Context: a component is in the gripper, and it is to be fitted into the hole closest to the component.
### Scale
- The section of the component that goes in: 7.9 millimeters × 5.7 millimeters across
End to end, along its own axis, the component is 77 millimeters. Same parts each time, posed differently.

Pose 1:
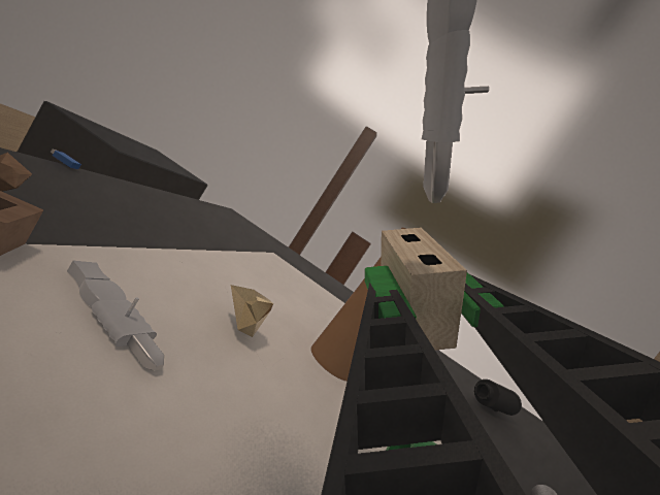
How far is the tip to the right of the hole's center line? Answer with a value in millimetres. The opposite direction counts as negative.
0.0

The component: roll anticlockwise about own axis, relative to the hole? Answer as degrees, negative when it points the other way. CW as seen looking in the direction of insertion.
0

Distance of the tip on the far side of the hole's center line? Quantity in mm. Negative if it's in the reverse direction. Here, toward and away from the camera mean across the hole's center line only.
0.0

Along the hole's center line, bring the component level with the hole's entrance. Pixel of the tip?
(429, 259)

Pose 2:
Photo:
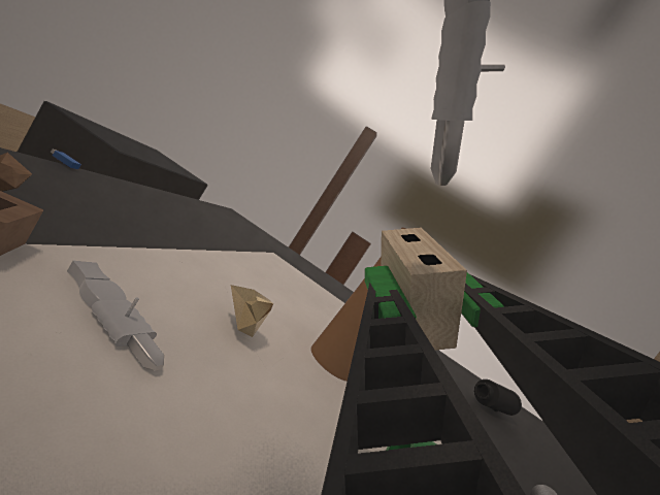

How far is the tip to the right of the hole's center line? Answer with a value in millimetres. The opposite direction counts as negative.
1.6

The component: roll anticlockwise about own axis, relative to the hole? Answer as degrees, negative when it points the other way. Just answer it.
0

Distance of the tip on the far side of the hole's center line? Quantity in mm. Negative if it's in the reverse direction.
0.7

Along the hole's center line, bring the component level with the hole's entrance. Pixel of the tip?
(434, 259)
